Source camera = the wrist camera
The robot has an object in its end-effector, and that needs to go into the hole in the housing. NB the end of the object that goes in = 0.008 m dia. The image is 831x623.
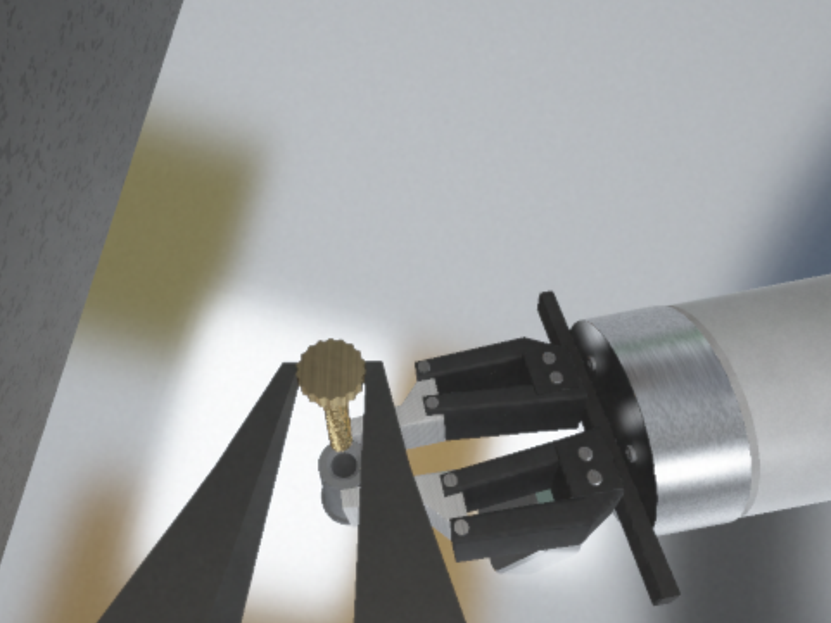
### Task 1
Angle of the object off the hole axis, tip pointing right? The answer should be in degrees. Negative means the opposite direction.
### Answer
0

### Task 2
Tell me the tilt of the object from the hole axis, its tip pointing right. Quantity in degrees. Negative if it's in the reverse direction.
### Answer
0

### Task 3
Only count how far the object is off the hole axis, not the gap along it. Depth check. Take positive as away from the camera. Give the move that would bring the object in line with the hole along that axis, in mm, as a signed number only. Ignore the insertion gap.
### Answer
-3.6

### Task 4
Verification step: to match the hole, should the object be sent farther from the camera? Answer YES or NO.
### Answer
NO
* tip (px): (340, 440)
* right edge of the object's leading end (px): (352, 439)
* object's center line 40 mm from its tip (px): (333, 384)
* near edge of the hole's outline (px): (345, 476)
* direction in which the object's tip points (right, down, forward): [0.02, 0.61, 0.79]
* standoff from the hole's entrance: 10.9 mm
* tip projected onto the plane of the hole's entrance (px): (342, 453)
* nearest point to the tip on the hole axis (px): (342, 451)
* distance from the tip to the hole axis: 3.6 mm
